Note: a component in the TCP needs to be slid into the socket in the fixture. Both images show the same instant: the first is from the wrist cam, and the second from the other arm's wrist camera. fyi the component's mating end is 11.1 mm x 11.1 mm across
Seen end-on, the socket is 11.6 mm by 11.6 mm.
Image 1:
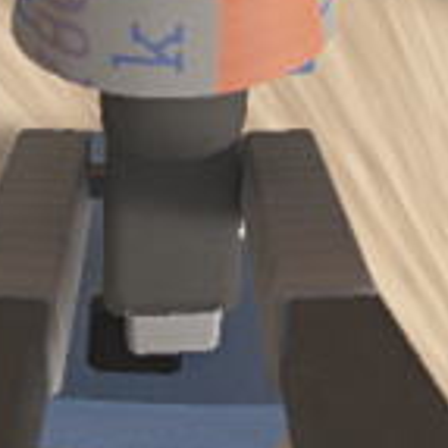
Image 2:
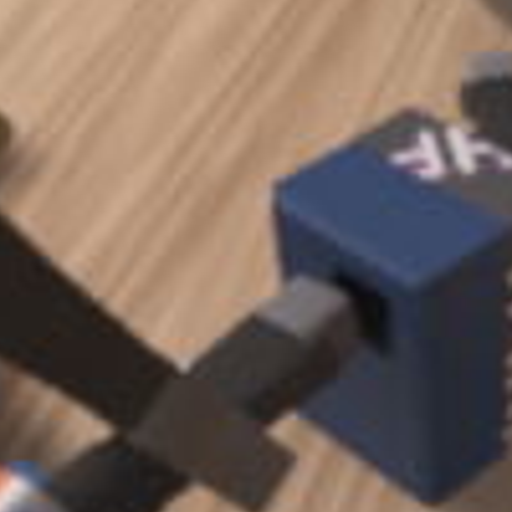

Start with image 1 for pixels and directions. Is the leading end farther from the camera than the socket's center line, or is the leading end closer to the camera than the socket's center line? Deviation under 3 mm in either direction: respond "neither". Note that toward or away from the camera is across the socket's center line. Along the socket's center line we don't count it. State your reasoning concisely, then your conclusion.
Image 1: leading end at (171, 316), socket at (134, 331)
Image 2: leading end at (330, 314), socket at (362, 313)
Let g be the gap along the axis, d the offset away from image 1's camera, and s the offset to the right in image 1
s ≈ 4.2 mm
In image 1 it looks 2.7 mm out along the axis: 0.43 g + 0.9 d - 0.04 s = 2.7
In image 2 it looks 4.0 mm out along the axis: 0.86 g + 0.42 d + 0.28 s = 4.0
Solving: g = 2.3 mm, d = 2.1 mm
Answer: neither

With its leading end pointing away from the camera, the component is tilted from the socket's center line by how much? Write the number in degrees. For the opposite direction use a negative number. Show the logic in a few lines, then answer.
Leading end at (171, 316)
50 mm back along its center line: (174, 29)
If it were straight, that would be at (226, 53)
The difference has a component of 17.4 px farther from the camera
At about 8.32 px/mm, that's 17.4 / 8.32 = 2.1 mm
Its back end leans asin(2.1 / 50) = 2° that way, so its leading end points closer to the camera
Answer: -2

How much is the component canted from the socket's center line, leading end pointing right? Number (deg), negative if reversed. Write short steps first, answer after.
Leading end at (171, 316)
50 mm back along its center line: (174, 29)
If it were straight, that would be at (226, 53)
The difference has a component of 55.8 px left
At about 11.63 px/mm, that's 55.8 / 11.63 = 4.8 mm
Its back end leans asin(4.8 / 50) = 6° that way, so its leading end points right
Answer: +6
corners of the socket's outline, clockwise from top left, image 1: (91, 290), (179, 294), (179, 373), (86, 369)
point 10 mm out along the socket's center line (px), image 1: (139, 296)
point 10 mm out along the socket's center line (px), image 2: (310, 346)
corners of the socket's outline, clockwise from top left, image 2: (332, 263), (389, 299), (392, 362), (337, 326)
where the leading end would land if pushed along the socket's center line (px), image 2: (342, 307)
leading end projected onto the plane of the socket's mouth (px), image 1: (169, 323)

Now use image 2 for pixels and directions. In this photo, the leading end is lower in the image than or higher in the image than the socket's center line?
higher
